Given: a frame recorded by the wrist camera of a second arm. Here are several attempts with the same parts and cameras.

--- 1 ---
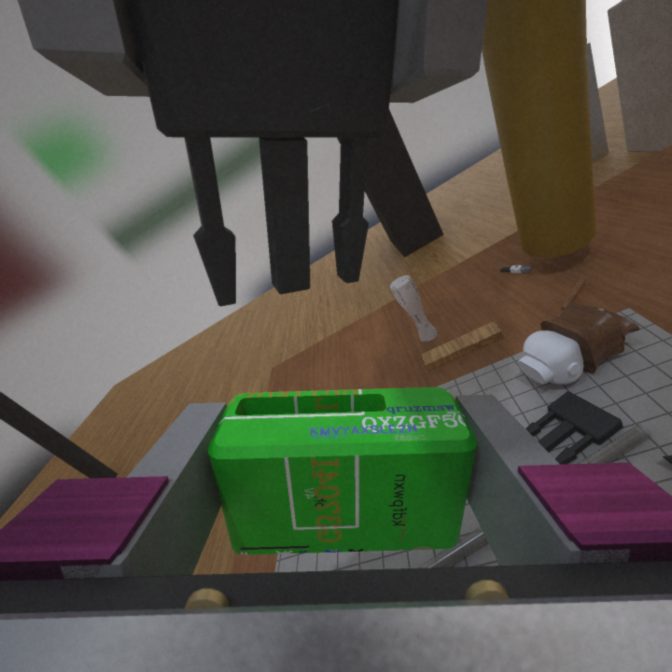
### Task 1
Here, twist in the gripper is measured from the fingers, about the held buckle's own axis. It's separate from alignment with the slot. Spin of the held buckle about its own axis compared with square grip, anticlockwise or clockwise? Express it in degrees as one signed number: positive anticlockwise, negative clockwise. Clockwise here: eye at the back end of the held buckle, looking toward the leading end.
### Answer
10
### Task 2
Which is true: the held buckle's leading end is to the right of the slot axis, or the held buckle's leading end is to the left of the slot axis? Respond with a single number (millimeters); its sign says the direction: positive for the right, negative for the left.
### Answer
-3
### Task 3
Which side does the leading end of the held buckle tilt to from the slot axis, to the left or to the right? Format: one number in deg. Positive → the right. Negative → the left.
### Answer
-2
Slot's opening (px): [311, 404]
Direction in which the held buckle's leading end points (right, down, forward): [-0.03, 0.84, 0.54]

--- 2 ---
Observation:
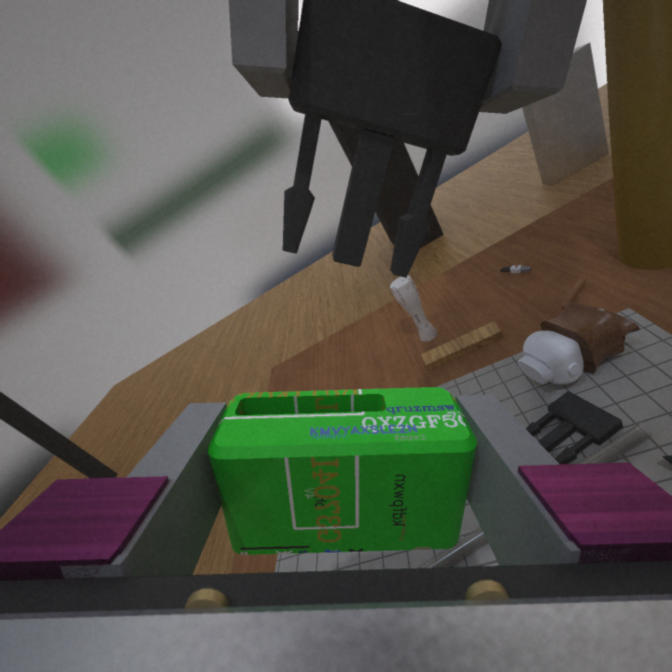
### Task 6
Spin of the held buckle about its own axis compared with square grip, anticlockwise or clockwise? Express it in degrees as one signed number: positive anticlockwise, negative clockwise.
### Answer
3
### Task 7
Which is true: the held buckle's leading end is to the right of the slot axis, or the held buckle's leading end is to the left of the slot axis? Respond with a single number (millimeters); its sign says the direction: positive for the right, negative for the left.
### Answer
10
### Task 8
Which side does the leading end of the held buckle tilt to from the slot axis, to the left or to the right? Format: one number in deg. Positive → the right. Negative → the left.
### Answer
-15
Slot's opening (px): [311, 404]
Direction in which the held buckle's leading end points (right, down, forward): [-0.23, 0.89, 0.40]

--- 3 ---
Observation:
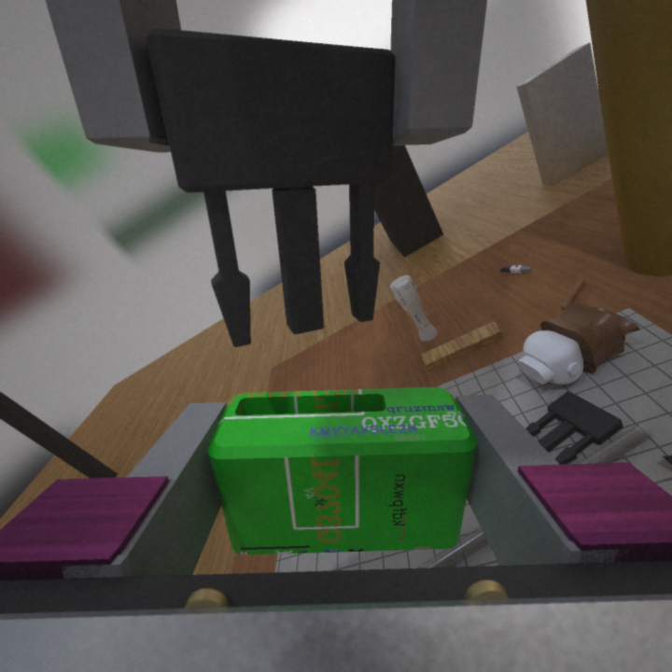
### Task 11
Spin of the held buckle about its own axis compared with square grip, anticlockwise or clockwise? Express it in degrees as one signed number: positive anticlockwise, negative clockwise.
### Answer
21
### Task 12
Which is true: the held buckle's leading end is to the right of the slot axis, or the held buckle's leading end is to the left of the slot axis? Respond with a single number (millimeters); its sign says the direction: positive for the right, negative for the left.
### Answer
0
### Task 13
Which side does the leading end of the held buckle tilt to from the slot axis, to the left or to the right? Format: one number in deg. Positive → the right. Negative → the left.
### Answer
1
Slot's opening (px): [311, 404]
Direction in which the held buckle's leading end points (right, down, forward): [0.04, 0.91, 0.42]
